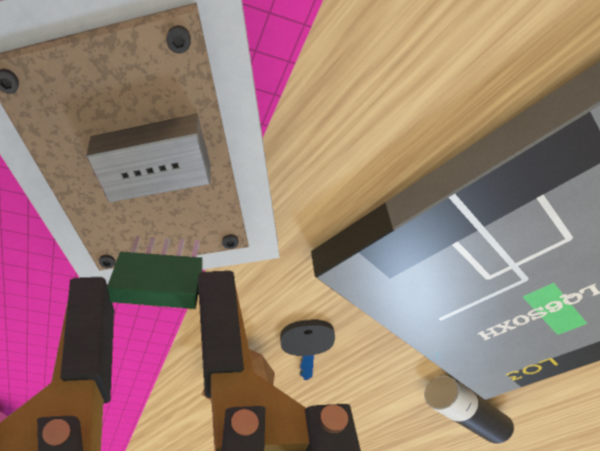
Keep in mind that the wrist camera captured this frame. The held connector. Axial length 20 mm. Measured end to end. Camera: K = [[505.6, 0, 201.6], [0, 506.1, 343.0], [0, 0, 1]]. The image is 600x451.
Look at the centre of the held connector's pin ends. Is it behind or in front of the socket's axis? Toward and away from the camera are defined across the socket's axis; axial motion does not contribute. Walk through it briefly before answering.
Leading end at [167, 240], socket at [149, 171]
Gap along the axis ≈ 27.1 mm
Pushed straight in, it lands at [172, 166]
Its miss has a component of 7.3 px toward the viewer
Scale that way ≈ 3.16 px/mm
Offset = 7.3 / 3.16 = 2.3 mm
Answer: In front

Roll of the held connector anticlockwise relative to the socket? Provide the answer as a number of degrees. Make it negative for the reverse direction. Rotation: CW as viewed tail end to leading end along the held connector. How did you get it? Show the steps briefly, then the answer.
Across its leading end, its midline runs from [136, 237] to [199, 242]
Matched to the socket, that would run from [137, 243] to [198, 236]
So it's rolled about 12° clockwise
Answer: -12

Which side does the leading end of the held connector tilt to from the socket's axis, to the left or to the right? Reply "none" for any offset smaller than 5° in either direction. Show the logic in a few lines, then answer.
Leading end at [167, 240]
20 mm back along its center line: [151, 297]
If it were straight, that would be at [163, 307]
The difference has a component of 12.5 px to the left
At about 4.77 px/mm, that's 12.5 / 4.77 = 2.6 mm
Its tail end leans asin(2.6 / 20) = 7° that way, so its leading end points to the right
Answer: Right

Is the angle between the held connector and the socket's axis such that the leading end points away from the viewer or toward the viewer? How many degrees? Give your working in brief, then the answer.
If it were straight, the held connector would be seen about 45° from end-on
It's seen about 38° from end-on
Its tail end leans 45 - 38 = 7° toward the viewer, so its leading end points away from the viewer
Answer: 7° away

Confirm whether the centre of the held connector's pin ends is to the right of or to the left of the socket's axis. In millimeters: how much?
5.8 mm right

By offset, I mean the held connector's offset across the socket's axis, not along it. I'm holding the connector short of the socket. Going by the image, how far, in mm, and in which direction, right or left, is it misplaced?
5.8 mm, right

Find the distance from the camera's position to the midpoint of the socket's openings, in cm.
14.3 cm

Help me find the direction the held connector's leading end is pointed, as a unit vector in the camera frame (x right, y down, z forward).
[0.12, -0.74, 0.66]
